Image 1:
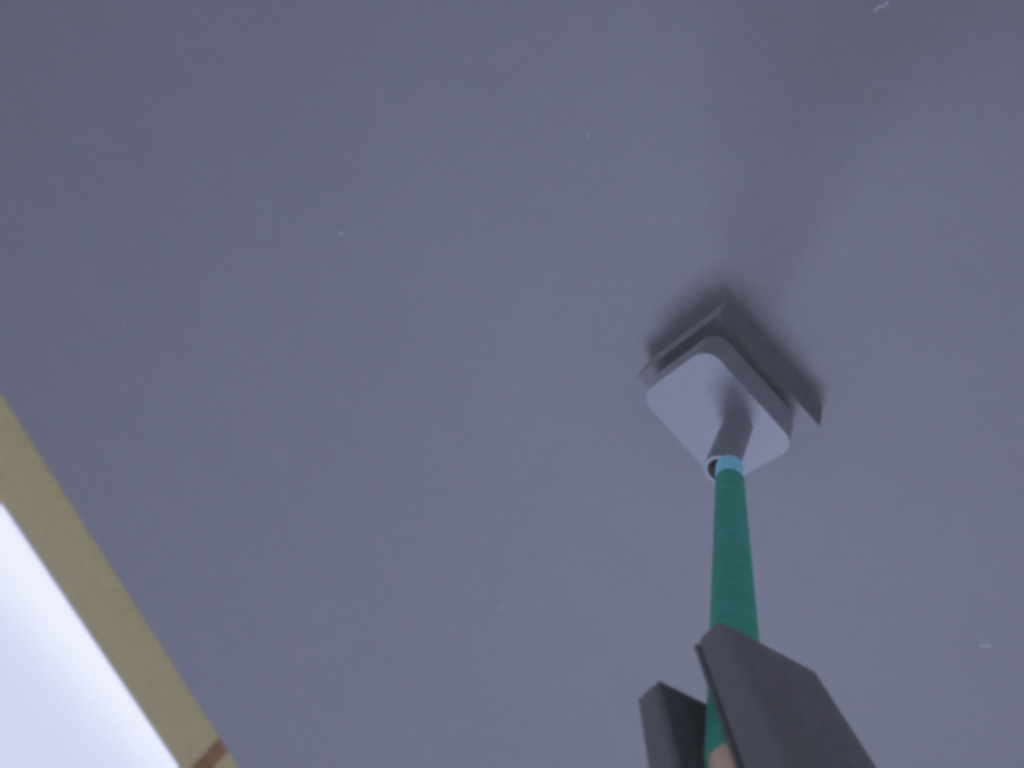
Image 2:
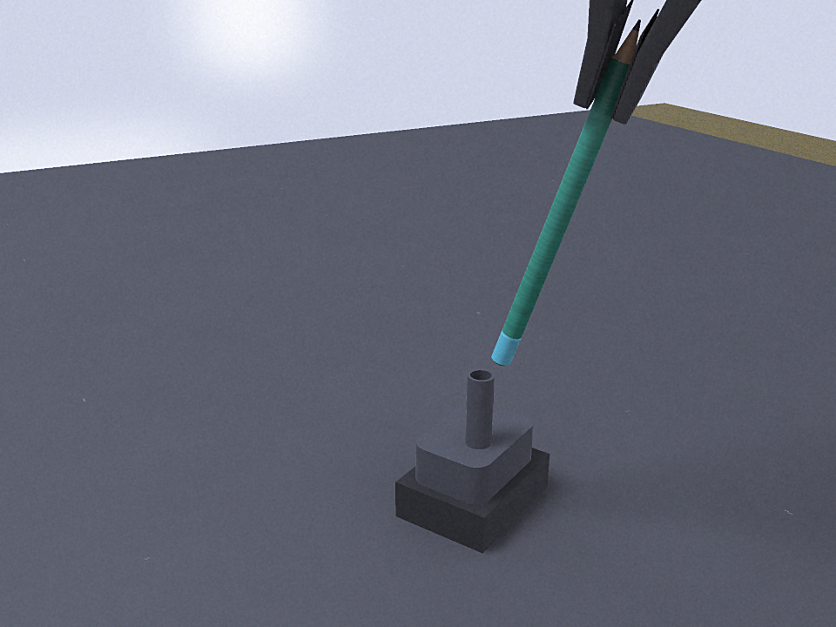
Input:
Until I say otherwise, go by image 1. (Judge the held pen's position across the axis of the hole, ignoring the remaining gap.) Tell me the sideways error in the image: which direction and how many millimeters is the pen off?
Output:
Right, 2 mm
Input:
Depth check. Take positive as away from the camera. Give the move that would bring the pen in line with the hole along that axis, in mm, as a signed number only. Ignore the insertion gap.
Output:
+7
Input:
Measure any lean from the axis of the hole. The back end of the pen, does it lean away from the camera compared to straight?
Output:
No
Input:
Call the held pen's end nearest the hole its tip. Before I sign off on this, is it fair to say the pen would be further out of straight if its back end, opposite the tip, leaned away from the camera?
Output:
No
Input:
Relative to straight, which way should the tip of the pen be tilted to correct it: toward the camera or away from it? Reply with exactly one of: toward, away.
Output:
toward
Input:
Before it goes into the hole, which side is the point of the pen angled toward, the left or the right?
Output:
It's angled toward the left.
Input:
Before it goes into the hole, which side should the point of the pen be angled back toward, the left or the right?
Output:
It should be angled back toward the right.
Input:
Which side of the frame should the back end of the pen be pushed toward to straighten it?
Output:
Left
